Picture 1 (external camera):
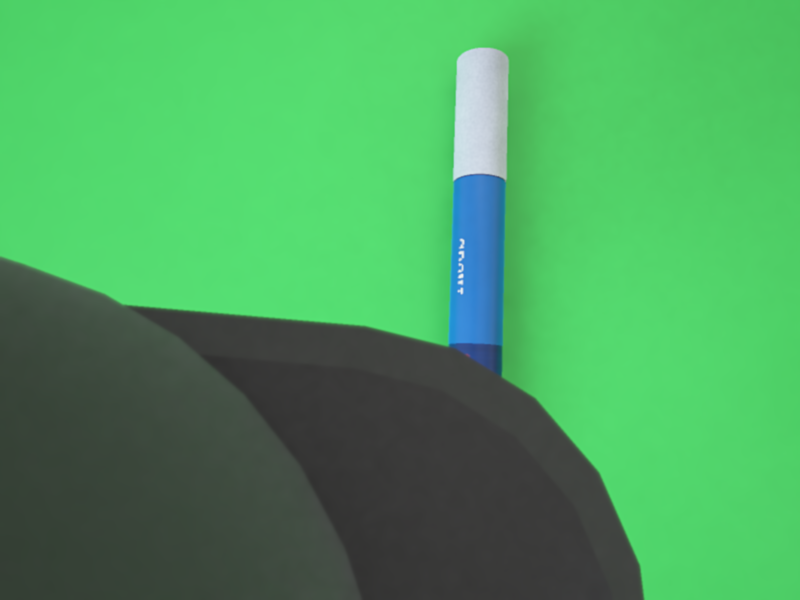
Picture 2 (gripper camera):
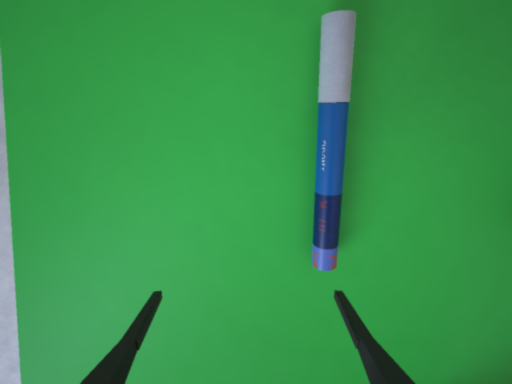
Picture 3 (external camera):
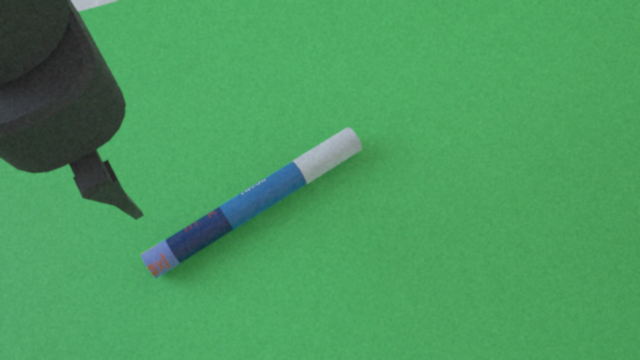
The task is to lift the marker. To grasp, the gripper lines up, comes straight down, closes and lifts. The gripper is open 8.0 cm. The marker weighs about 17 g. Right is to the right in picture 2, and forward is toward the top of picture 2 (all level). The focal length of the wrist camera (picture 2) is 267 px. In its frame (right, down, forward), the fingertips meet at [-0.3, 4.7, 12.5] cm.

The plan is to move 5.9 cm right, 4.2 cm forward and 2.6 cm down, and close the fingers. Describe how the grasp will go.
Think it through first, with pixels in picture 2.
Open fingertips: [285, 189] and [440, 189]
Their height above the table: 2.9 cm
Way in: clear.
Between the pads: nothing. They close 1.3 cm short of it.
Answer: The fingers miss it, and close on air.
